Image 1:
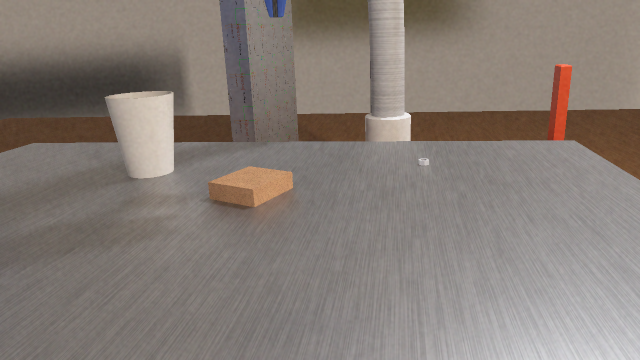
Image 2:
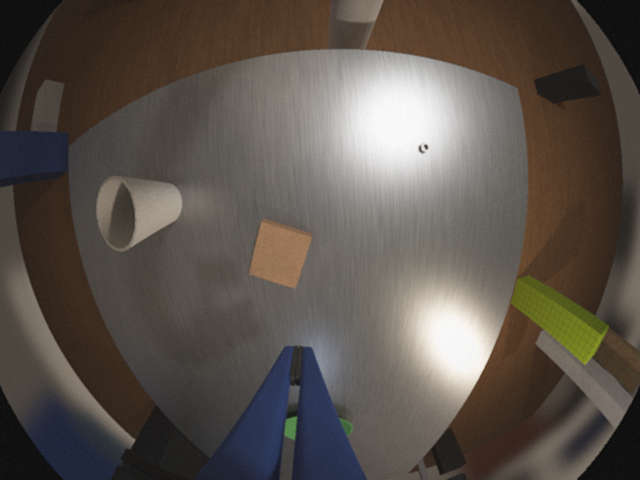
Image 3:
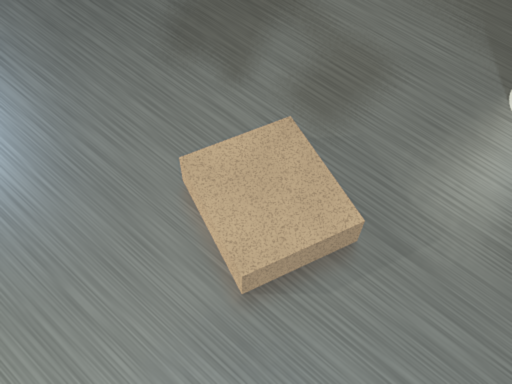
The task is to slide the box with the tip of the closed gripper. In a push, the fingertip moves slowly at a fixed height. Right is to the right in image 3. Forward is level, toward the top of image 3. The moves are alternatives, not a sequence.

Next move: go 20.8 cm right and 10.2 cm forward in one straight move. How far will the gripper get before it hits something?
All the way

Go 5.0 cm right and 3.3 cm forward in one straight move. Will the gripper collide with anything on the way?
No.

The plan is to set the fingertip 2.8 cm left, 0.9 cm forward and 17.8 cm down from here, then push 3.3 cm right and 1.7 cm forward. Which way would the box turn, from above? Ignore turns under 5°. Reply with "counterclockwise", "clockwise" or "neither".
neither

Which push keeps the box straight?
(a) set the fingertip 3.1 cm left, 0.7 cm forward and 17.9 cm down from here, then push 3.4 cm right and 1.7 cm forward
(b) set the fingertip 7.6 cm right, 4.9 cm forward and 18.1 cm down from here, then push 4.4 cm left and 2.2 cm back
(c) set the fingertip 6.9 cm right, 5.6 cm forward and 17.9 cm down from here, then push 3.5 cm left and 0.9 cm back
(a)

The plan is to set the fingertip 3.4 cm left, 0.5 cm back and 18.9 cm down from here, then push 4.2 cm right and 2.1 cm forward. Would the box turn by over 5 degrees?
Yes.

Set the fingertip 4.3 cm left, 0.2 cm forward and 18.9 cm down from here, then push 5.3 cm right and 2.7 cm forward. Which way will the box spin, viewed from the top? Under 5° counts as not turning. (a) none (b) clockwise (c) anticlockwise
a

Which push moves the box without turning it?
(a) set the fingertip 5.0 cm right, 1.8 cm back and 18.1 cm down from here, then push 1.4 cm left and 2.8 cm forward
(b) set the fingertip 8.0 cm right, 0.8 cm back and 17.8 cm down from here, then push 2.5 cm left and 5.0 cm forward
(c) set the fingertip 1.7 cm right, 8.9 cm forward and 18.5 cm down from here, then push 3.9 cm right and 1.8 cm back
(a)

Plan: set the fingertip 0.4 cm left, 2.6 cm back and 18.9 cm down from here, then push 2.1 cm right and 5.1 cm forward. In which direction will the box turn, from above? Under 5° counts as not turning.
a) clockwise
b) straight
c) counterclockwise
c

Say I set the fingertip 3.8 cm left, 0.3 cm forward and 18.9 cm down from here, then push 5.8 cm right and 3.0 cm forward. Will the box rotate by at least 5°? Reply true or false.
false

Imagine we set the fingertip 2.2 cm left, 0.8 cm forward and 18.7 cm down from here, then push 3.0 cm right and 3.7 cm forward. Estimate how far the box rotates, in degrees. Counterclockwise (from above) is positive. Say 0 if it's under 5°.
-27

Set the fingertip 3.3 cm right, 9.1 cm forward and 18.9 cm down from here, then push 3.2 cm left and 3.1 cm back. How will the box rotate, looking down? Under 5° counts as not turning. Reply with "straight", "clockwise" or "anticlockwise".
anticlockwise
